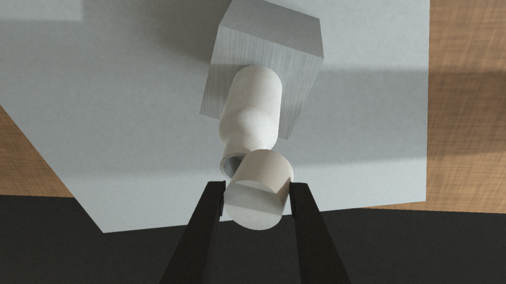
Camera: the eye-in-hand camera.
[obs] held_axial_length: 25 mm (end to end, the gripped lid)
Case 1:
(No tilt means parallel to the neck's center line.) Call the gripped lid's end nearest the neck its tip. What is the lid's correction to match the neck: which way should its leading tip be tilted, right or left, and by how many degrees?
Left, 10 degrees
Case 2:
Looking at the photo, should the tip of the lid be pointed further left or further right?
It should be pointed further left.
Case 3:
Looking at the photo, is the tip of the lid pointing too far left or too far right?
It's pointing too far right.
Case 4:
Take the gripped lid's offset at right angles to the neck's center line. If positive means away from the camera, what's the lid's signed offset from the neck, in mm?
-5.6 mm
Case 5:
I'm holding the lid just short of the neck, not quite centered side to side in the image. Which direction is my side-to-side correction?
Leftward.
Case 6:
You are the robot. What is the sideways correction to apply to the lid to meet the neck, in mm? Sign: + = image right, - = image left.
-12.5 mm
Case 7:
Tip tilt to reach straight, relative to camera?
7° toward the camera.
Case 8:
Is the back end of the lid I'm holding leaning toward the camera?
Yes.
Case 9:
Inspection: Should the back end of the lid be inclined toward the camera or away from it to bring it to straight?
The back end should be inclined 7° away from the camera.
